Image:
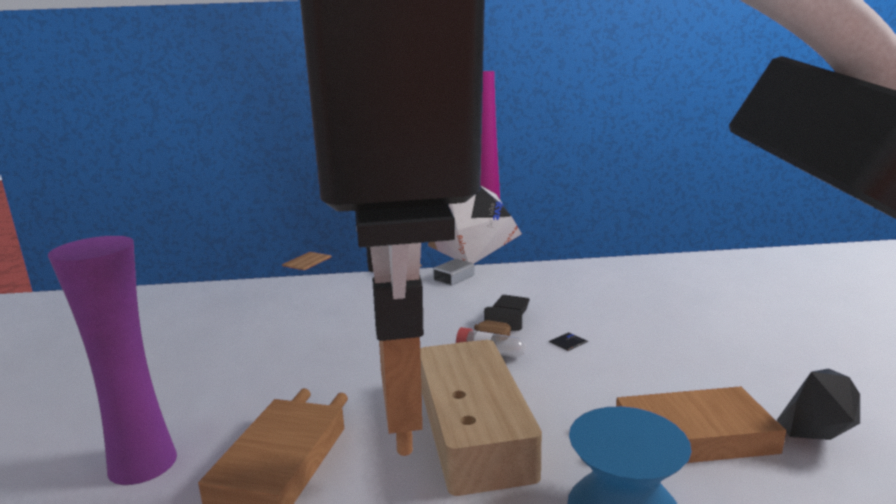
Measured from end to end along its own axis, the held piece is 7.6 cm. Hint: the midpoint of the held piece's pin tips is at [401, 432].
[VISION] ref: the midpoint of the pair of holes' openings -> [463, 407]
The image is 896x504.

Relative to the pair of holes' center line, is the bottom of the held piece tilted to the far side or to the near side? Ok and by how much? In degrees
far side, 8 degrees
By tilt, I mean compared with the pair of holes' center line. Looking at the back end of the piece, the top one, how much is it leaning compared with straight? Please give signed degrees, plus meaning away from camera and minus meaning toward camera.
-8°
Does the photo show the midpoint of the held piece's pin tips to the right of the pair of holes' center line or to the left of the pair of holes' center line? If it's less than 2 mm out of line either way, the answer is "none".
left
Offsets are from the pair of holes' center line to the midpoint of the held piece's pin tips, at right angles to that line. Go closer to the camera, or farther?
Farther.
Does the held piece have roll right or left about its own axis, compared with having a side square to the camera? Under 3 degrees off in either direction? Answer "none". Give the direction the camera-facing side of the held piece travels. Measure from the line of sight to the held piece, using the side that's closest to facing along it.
right
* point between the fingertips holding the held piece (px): [392, 296]
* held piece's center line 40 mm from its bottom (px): [397, 346]
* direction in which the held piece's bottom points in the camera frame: [0.00, 0.89, 0.46]
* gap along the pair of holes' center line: 6 mm
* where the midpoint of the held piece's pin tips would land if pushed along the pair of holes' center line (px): [402, 445]
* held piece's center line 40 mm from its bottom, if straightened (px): [395, 337]
